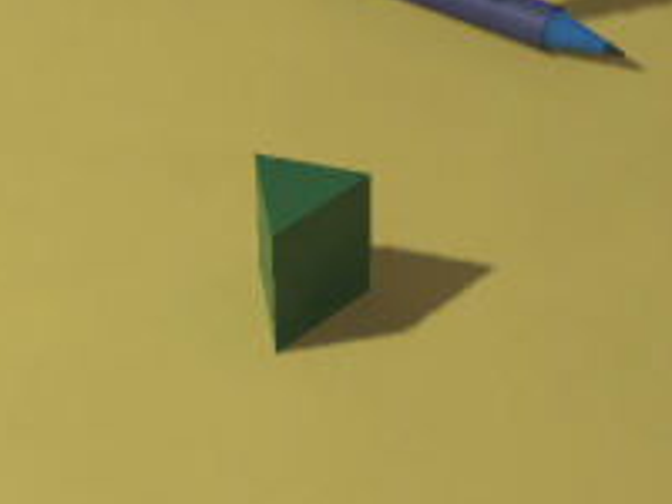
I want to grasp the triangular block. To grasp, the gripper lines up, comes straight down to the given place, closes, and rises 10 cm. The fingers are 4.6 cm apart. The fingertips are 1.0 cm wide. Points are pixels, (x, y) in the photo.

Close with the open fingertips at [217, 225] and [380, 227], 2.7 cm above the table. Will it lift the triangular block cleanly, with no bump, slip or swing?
Yes.
